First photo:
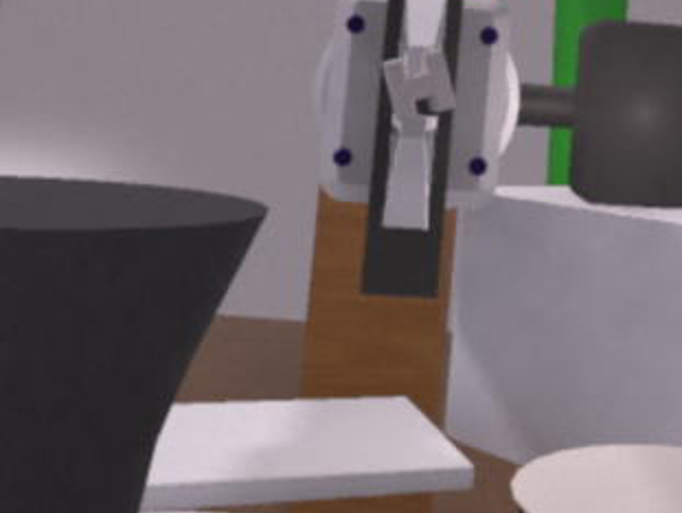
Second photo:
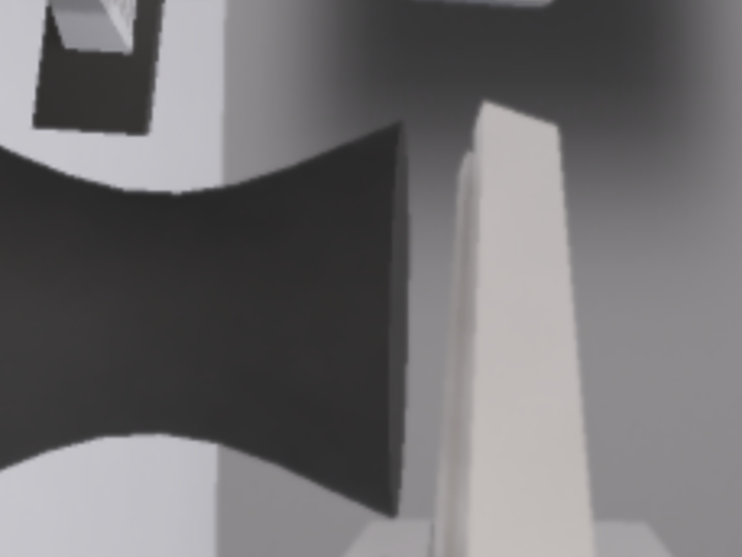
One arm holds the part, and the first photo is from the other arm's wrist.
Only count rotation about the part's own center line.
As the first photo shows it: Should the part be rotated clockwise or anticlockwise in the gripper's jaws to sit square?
clockwise
